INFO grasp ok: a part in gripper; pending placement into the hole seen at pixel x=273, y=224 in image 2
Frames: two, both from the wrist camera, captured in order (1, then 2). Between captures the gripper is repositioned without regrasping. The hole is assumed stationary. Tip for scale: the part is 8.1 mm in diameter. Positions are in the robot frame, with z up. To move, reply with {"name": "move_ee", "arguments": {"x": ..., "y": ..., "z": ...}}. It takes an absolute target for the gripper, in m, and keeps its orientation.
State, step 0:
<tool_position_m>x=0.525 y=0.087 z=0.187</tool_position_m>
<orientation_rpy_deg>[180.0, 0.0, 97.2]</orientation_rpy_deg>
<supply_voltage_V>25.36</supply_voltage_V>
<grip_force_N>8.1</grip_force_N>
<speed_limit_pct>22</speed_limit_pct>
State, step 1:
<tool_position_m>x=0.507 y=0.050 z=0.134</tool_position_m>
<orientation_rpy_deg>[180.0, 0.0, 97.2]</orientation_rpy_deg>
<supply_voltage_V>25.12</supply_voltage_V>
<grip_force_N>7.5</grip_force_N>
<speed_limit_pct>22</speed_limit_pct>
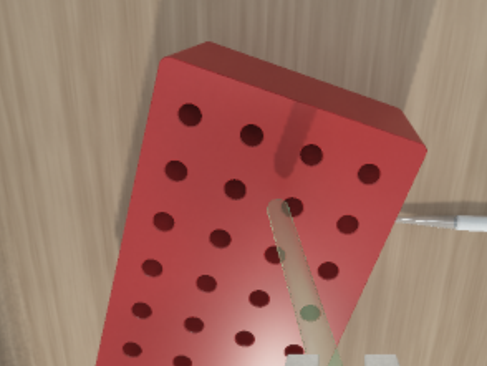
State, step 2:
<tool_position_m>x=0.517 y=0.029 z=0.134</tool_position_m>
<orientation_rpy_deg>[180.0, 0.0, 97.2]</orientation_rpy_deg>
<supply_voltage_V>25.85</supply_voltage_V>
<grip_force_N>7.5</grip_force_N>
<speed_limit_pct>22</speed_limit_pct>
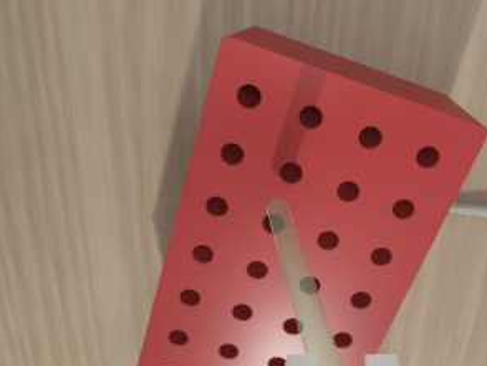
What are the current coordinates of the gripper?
x=0.517 y=0.029 z=0.134
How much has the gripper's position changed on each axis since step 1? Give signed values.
x=0.010 y=-0.021 z=0.000
